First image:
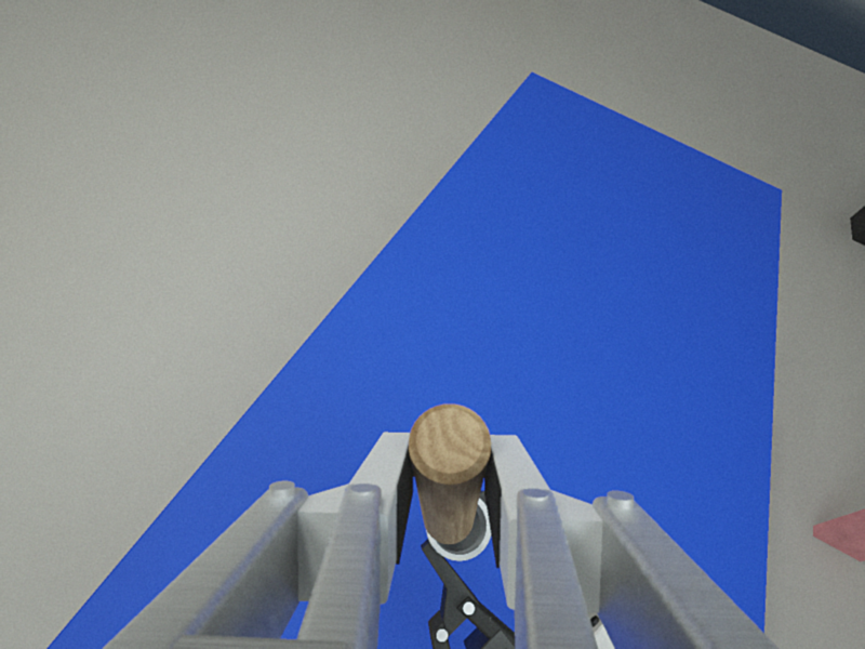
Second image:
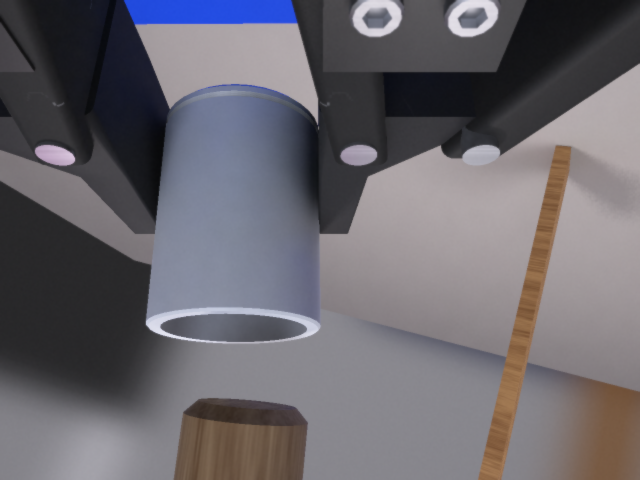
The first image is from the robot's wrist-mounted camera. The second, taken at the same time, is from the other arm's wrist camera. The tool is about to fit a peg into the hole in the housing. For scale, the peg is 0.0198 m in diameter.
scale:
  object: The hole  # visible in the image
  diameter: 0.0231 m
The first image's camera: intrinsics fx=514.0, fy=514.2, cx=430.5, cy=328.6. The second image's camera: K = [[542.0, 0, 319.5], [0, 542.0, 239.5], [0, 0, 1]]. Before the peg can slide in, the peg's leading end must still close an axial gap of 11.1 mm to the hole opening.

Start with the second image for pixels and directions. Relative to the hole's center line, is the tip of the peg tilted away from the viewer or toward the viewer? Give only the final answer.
toward
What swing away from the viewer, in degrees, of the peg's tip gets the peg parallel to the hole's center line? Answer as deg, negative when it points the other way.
8.3
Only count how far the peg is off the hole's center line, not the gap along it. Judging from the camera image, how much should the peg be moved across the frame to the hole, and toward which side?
2.5 mm toward the left
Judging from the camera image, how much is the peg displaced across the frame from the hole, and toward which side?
2.5 mm toward the right
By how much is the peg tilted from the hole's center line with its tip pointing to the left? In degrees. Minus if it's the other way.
-4.8
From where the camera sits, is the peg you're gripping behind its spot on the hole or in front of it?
Behind
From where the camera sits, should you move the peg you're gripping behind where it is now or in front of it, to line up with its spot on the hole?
In front
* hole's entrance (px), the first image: x=458, y=524
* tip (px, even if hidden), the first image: x=448, y=518
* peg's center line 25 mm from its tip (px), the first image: x=448, y=504
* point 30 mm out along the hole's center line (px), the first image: x=461, y=524
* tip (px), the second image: x=247, y=403
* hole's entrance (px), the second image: x=234, y=329
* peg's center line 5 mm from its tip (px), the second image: x=243, y=436
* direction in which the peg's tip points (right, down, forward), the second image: [0.09, -0.97, 0.22]
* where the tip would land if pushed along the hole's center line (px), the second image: x=250, y=334
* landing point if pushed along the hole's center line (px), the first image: x=448, y=518
